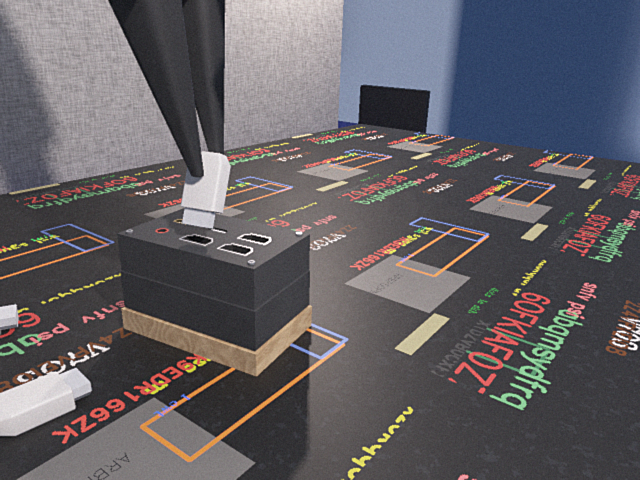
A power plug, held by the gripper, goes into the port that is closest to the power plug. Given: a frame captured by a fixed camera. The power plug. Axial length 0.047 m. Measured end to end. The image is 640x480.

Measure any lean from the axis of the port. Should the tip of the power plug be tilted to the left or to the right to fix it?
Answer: The tip should be tilted to the right.
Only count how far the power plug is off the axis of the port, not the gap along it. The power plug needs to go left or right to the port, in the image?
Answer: Left
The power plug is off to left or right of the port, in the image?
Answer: Right
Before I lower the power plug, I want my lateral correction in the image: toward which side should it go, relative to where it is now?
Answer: The left.
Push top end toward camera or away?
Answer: toward
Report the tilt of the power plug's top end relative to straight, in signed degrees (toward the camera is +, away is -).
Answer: -19°
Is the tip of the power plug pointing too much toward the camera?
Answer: Yes
